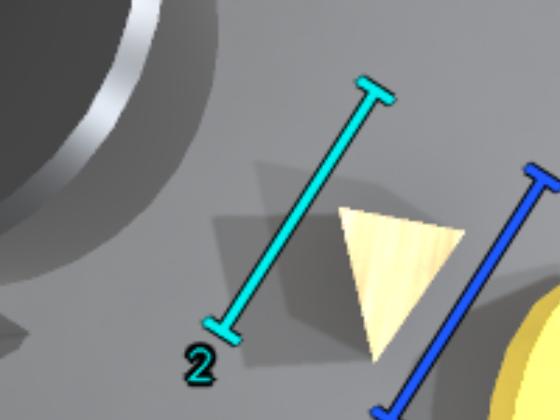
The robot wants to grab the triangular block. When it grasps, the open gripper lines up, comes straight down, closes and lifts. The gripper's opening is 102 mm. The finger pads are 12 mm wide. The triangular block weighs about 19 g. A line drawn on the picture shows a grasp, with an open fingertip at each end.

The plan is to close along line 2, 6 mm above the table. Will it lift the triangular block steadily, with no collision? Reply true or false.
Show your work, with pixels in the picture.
Open fingertips: (222, 331) and (375, 90)
Way in: clear.
Between the pads: nothing. They close 7 mm to the side of it.
Answer: false
